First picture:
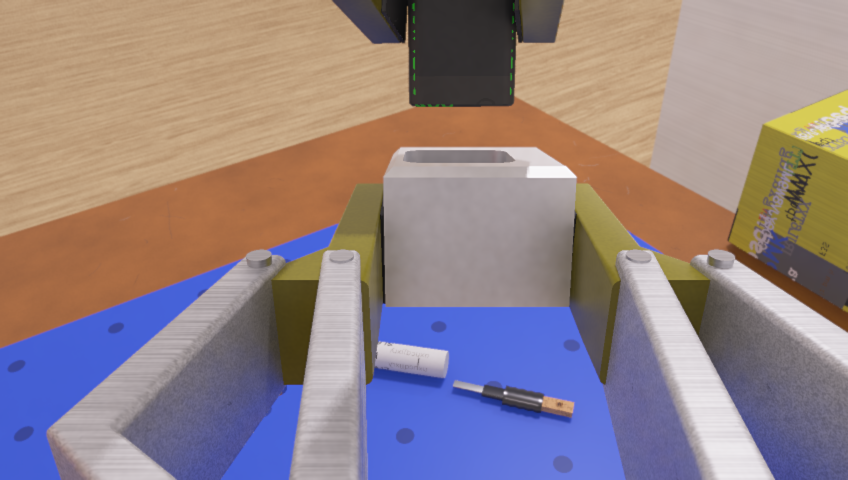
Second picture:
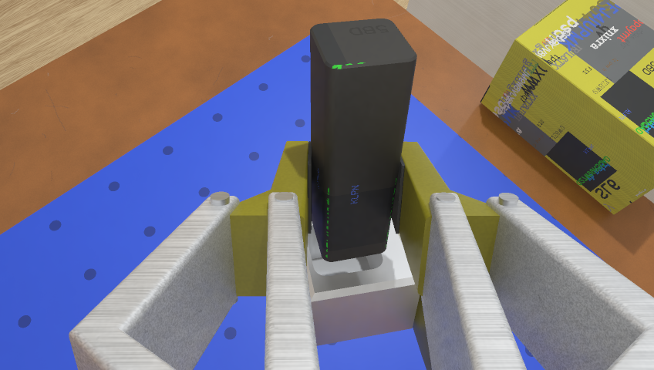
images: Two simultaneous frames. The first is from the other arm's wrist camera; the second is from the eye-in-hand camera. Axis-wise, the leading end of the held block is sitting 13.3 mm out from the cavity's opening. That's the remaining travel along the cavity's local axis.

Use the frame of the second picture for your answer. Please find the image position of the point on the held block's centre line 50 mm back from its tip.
(356, 121)
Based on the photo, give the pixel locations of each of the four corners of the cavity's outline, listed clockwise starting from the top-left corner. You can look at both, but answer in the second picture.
(303, 226), (367, 217), (386, 266), (316, 278)
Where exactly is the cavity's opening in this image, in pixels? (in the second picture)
(343, 245)
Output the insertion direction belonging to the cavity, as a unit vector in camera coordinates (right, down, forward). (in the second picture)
[-0.01, 0.76, 0.65]
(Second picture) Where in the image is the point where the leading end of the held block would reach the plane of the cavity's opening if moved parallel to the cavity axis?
(346, 257)
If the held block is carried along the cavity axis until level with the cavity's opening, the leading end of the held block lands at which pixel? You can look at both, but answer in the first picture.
(458, 158)
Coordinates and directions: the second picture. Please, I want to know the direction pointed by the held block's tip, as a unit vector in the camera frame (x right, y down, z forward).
[-0.02, 0.73, 0.69]
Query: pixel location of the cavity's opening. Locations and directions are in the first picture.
(457, 155)
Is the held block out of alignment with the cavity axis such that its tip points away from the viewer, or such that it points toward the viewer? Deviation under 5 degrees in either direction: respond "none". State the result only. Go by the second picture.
none
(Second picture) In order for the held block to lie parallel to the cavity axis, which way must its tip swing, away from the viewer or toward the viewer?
Toward
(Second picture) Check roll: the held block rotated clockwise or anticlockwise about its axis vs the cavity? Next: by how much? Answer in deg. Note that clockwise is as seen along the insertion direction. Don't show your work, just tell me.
Anticlockwise, 1.4 degrees
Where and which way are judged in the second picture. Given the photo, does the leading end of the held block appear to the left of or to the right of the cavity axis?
Right
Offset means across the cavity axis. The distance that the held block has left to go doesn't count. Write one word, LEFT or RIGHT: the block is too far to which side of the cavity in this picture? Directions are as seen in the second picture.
RIGHT
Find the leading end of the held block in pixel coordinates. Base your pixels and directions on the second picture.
(348, 233)
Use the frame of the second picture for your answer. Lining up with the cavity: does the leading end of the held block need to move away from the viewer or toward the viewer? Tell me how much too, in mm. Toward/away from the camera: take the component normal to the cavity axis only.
Away, 5.7 mm
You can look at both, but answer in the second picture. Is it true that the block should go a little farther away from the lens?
Yes
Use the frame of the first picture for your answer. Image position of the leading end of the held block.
(458, 102)
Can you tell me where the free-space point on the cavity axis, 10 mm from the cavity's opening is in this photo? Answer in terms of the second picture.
(344, 227)
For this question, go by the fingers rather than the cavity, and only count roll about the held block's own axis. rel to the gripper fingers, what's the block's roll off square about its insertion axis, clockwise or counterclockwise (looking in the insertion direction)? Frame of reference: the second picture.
counterclockwise
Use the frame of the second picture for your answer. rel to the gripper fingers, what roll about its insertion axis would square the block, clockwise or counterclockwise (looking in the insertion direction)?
clockwise
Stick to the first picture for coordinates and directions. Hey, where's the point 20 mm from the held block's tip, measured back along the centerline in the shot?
(459, 12)
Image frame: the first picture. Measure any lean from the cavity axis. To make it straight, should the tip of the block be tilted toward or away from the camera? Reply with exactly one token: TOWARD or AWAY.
TOWARD
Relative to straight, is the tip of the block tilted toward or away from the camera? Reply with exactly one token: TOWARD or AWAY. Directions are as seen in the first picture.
AWAY
